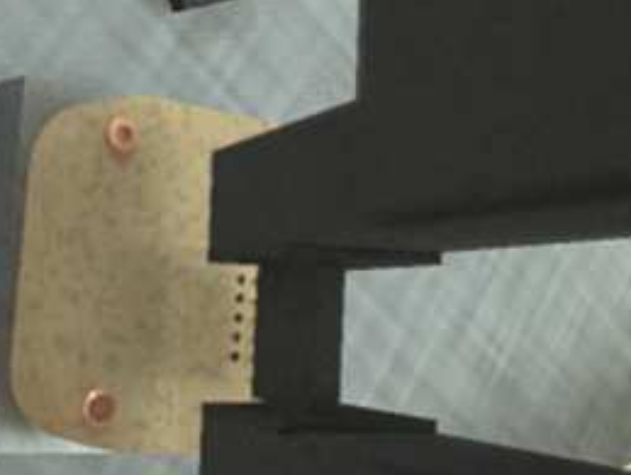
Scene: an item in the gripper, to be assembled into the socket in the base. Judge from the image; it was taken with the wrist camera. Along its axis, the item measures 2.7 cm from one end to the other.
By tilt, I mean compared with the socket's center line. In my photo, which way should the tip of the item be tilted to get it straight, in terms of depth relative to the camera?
Toward the camera

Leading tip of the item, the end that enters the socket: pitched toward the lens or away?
Away

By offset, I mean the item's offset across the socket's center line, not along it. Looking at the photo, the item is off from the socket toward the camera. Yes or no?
No

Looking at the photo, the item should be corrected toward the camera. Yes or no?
Yes
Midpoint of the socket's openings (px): (239, 308)
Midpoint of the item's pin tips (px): (252, 331)
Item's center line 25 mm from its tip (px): (323, 338)
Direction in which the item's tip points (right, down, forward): [-0.32, 0.02, 0.95]
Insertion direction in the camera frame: [-0.61, -0.02, 0.79]
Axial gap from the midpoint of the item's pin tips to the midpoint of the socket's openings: 1.5 mm
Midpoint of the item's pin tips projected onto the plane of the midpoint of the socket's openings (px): (245, 330)
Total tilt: 20 degrees
